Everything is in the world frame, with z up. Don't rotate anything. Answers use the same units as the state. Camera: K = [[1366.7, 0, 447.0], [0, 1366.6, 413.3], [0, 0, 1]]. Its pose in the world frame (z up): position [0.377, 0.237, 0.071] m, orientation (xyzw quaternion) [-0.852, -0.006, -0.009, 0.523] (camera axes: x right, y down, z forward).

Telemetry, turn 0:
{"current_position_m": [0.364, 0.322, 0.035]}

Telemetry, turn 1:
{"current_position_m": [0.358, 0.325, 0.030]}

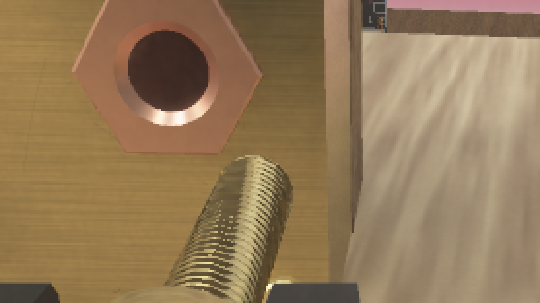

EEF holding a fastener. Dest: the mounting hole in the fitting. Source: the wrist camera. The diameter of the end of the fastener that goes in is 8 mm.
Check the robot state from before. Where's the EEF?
[0.358, 0.325, 0.030]
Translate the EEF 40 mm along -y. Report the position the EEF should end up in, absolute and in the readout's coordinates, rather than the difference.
[0.358, 0.285, 0.030]
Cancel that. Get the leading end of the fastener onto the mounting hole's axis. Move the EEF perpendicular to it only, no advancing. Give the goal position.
[0.345, 0.325, 0.036]
